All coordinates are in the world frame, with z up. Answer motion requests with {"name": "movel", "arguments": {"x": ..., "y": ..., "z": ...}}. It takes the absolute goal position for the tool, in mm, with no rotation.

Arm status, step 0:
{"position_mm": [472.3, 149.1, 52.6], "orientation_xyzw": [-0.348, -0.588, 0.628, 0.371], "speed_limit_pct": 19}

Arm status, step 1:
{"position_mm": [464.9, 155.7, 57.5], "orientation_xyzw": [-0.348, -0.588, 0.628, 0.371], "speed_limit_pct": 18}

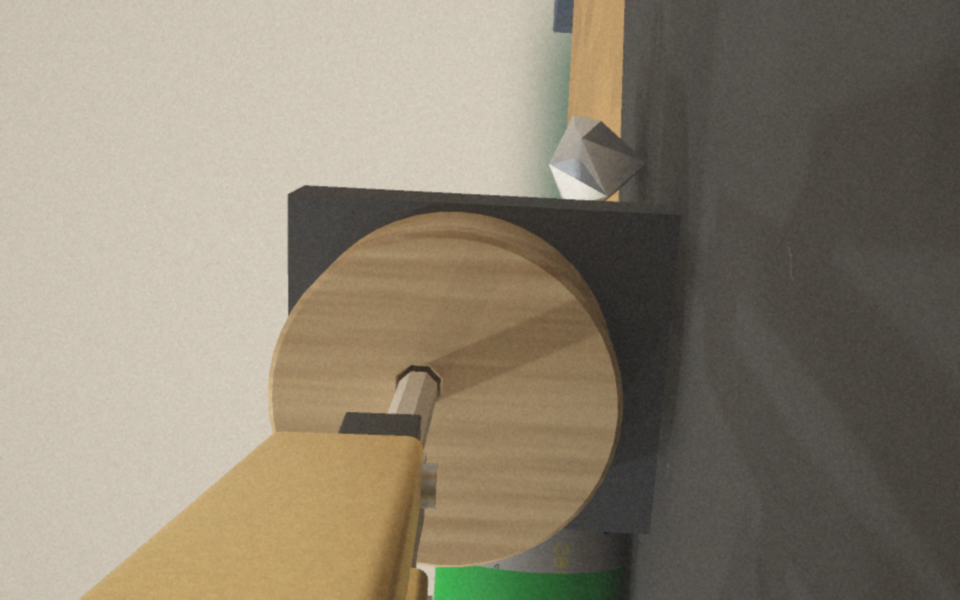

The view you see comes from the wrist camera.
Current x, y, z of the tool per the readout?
[464.9, 155.7, 57.5]
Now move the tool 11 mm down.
{"name": "movel", "arguments": {"x": 464.9, "y": 155.7, "z": 46.5}}
